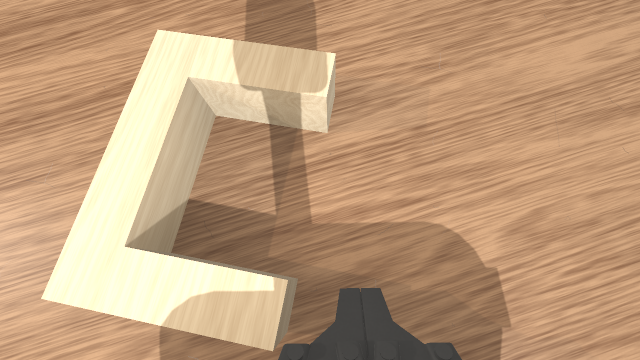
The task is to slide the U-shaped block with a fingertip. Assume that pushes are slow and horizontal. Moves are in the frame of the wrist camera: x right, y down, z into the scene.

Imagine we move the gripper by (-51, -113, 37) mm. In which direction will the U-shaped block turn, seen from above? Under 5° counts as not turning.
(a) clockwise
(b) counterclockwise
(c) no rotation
b

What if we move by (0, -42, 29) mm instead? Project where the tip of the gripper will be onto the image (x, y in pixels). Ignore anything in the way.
(350, 177)
